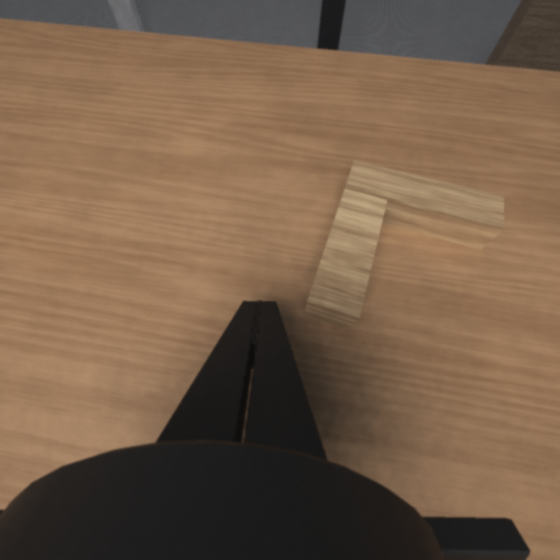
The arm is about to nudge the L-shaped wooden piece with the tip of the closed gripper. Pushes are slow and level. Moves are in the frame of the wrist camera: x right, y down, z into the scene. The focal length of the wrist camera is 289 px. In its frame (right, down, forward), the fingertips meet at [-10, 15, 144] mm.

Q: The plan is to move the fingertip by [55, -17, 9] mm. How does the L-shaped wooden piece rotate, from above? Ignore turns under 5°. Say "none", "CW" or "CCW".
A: CCW

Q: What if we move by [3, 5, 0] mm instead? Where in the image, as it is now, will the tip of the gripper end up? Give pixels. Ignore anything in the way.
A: [265, 320]

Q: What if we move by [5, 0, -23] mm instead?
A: [267, 317]

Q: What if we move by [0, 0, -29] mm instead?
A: [254, 318]
